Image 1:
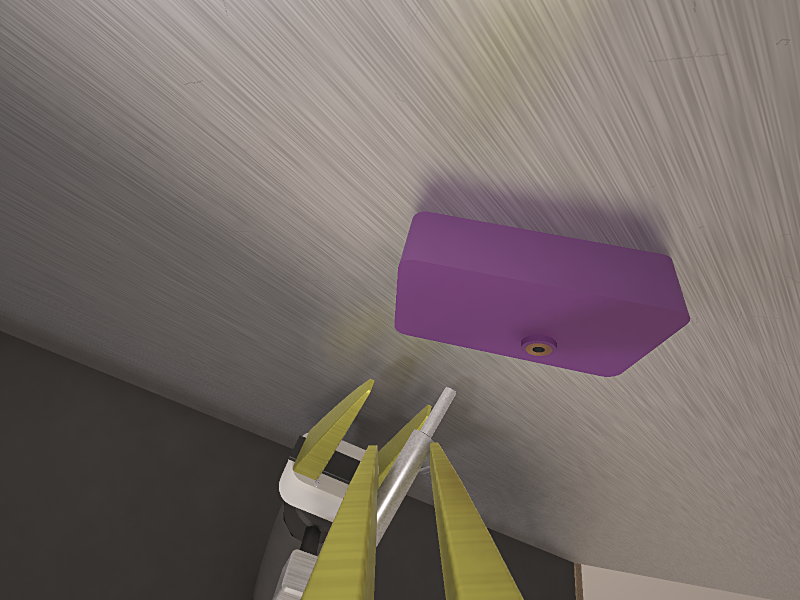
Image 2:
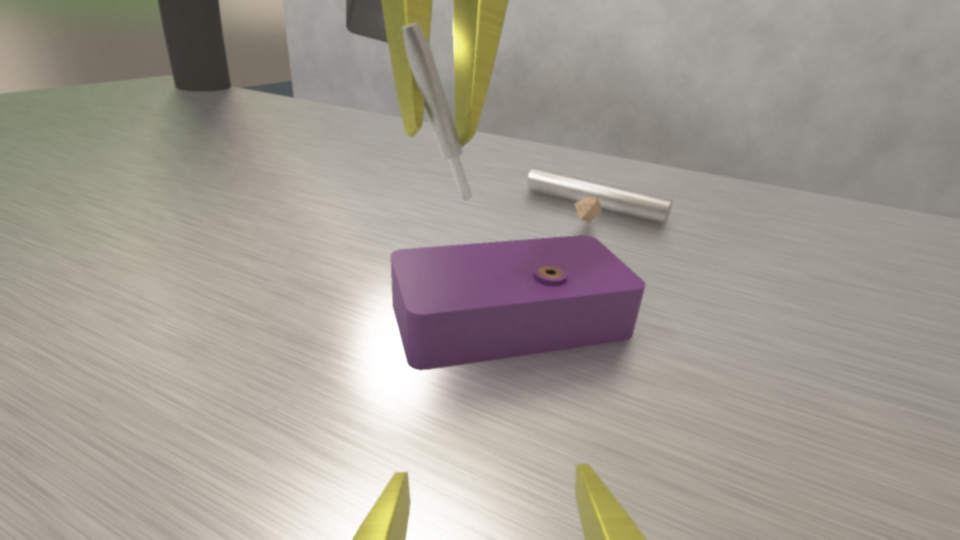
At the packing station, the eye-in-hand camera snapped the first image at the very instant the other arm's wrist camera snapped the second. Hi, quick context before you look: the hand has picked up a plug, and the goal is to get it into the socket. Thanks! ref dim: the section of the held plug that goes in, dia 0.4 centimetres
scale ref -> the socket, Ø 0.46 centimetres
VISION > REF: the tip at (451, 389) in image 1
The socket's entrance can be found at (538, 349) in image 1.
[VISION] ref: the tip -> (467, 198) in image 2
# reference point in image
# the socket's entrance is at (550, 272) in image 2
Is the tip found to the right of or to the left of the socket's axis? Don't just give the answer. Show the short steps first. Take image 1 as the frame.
Tip at (451, 389), socket at (538, 349)
Gap along the axis ≈ 28.6 mm
Pushed straight in, it lands at (461, 319)
Its miss has a component of 79.0 px left
Scale that way ≈ 2.69 px/mm
Offset = 79.0 / 2.69 = 29.4 mm
Answer: left
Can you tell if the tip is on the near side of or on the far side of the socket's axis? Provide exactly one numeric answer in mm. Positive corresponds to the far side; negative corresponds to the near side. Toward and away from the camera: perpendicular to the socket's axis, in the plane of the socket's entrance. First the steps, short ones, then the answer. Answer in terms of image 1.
Image 1: tip at (451, 389), socket at (538, 349)
Image 2: tip at (467, 198), socket at (550, 272)
Let g be the gap along the axis, d the offset away from image 1's camera, and s the offset to the right in image 1
s ≈ -29.4 mm
In image 1 it looks 14.2 mm out along the axis: 0.86 g + 0.5 d + 0.06 s = 14.2
In image 2 it looks 22.1 mm out along the axis: 0.88 g - 0.36 d + 0.31 s = 22.1
Solving: g = 28.5 mm, d = -17.1 mm
Answer: -17.1
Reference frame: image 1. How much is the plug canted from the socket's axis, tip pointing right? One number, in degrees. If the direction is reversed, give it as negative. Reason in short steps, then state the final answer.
Tip at (451, 389)
30 mm back along its center line: (403, 472)
If it were straight, that would be at (437, 487)
The difference has a component of 36.0 px left
At about 3.44 px/mm, that's 36.0 / 3.44 = 10.5 mm
Its rear end leans asin(10.5 / 30) = 20° that way, so its tip points right
Answer: 20
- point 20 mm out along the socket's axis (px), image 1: (539, 397)
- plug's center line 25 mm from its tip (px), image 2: (446, 135)
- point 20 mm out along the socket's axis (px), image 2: (557, 225)
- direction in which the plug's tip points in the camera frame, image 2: [0.26, 0.77, 0.59]
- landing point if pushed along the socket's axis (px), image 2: (464, 267)
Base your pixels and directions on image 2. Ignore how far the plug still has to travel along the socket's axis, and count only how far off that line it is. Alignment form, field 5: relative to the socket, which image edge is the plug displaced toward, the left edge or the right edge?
Left edge
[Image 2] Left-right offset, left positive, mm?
34.0 mm
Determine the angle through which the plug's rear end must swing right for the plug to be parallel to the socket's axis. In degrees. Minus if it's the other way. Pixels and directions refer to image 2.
18
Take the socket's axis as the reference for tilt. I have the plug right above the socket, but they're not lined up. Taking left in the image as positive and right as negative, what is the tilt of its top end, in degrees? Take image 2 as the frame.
18°
